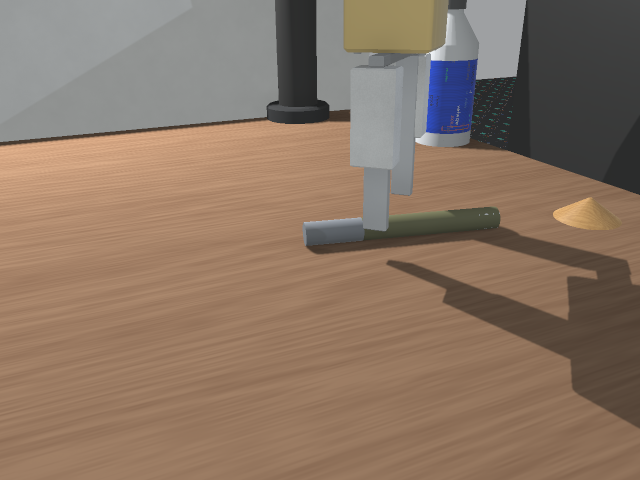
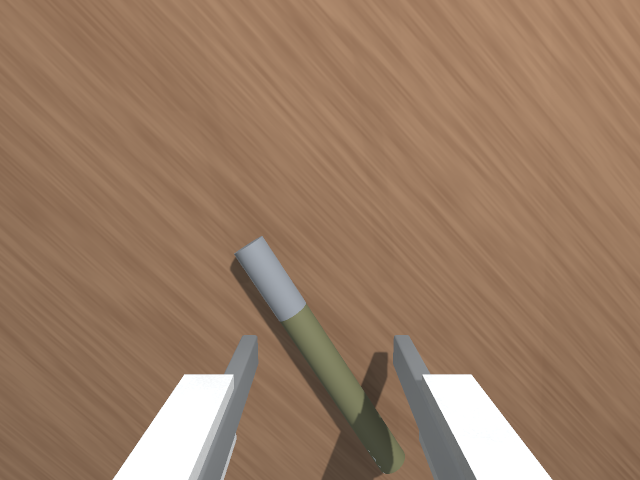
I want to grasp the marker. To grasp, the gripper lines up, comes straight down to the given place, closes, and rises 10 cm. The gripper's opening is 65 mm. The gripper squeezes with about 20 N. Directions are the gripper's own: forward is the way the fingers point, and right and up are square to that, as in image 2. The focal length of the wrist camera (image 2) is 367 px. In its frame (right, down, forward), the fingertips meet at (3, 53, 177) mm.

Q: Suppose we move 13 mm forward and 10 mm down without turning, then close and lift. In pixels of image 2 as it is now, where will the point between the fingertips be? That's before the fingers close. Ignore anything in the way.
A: (325, 355)

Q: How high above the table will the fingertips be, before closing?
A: 5 mm

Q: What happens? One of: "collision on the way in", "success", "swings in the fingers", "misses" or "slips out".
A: success

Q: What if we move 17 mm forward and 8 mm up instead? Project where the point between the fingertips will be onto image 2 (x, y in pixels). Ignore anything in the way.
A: (325, 319)

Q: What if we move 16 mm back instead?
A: (326, 367)
